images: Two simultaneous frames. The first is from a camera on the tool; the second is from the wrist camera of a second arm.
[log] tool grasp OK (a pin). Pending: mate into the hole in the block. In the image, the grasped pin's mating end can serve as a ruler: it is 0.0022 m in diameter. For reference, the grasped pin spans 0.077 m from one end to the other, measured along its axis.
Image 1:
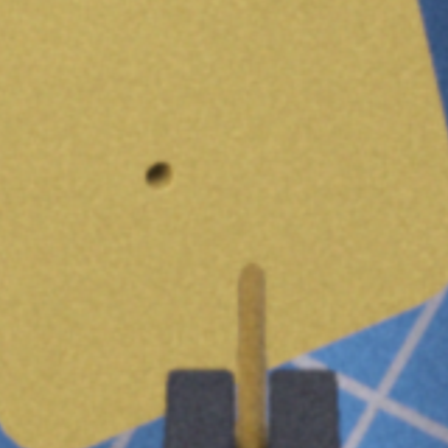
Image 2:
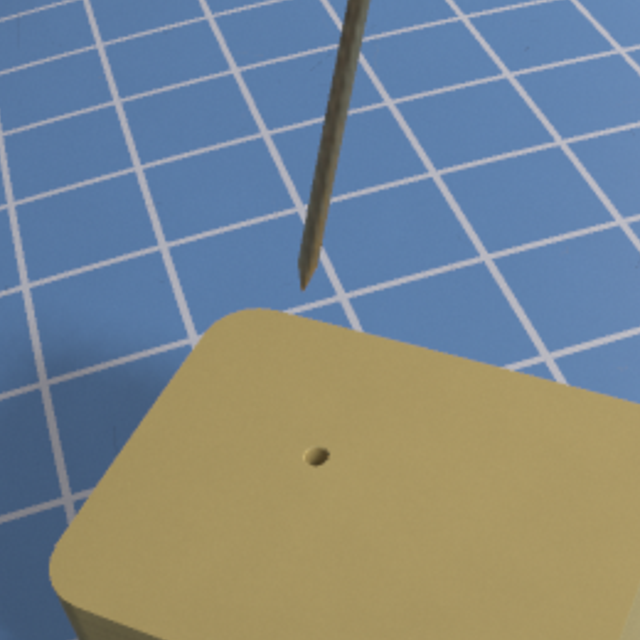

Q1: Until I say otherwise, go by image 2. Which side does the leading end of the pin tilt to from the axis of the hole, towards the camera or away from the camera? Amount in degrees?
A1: 13 degrees towards
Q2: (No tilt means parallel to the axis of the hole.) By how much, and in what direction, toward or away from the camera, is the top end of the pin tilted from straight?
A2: 13° away from the camera
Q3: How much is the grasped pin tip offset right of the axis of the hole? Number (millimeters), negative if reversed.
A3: 1.5
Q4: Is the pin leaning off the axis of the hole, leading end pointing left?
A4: Yes
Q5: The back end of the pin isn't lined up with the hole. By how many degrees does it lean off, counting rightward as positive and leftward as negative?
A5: +17°
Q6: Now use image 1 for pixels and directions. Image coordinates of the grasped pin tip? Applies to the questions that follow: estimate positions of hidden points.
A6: (252, 263)
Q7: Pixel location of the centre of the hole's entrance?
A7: (160, 176)
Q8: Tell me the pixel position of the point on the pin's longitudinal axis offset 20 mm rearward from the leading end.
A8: (252, 348)
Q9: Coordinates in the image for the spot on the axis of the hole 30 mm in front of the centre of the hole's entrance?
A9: (274, 281)
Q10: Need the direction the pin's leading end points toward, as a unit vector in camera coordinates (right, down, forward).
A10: [0.00, -0.13, 0.99]
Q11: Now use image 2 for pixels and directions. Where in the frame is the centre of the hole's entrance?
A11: (316, 455)
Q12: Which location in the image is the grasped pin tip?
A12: (302, 291)
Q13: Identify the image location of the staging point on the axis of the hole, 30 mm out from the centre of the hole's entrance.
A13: (286, 277)
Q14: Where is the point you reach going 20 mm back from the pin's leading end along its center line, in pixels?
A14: (334, 121)
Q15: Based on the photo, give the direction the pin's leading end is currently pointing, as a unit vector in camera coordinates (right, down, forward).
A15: [-0.20, 0.82, 0.54]
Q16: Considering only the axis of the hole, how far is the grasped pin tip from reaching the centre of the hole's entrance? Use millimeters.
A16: 27.7 mm
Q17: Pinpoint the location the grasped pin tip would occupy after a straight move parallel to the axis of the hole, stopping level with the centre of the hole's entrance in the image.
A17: (328, 453)
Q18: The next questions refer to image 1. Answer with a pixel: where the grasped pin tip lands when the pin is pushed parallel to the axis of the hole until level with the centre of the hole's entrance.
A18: (149, 168)
